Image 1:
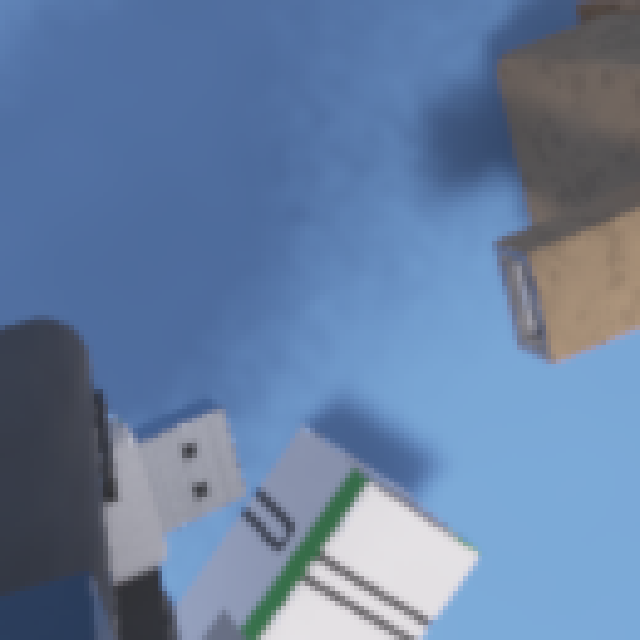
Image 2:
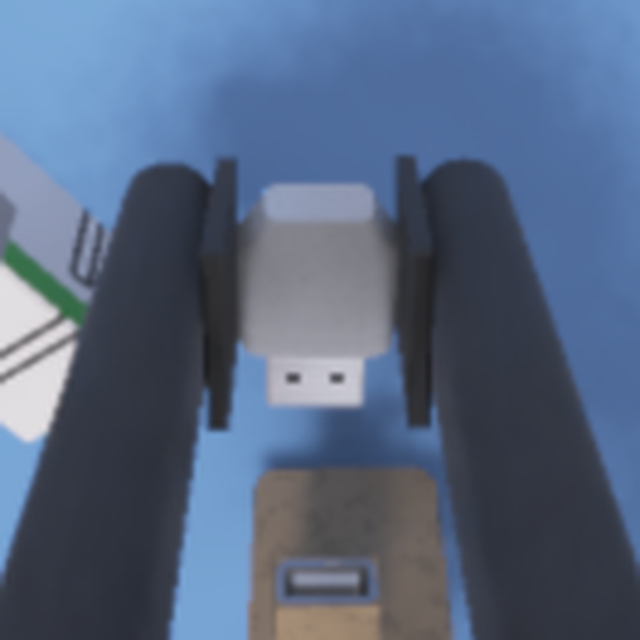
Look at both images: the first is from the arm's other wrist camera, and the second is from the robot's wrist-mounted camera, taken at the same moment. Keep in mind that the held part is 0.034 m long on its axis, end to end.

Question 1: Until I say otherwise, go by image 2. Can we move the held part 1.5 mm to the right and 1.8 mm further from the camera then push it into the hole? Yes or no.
No. Tilt the held part's rear end 6.2° further from the camera, pivoting on its tip. Then make that move, and push it straight in.
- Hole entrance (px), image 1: (523, 302)
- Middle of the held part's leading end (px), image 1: (228, 445)
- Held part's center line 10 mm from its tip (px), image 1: (154, 479)
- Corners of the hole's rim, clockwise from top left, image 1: (501, 253), (525, 261), (545, 352), (522, 341)
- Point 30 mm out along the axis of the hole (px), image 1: (308, 392)
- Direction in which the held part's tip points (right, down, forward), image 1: [0.90, -0.35, 0.25]
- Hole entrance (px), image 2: (327, 581)
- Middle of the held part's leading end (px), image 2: (314, 390)
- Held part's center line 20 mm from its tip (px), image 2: (317, 287)
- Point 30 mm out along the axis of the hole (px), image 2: (326, 442)
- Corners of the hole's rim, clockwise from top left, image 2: (284, 566), (368, 565), (370, 596), (284, 597)
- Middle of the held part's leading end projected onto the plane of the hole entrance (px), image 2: (317, 593)
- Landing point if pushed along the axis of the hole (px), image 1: (534, 316)
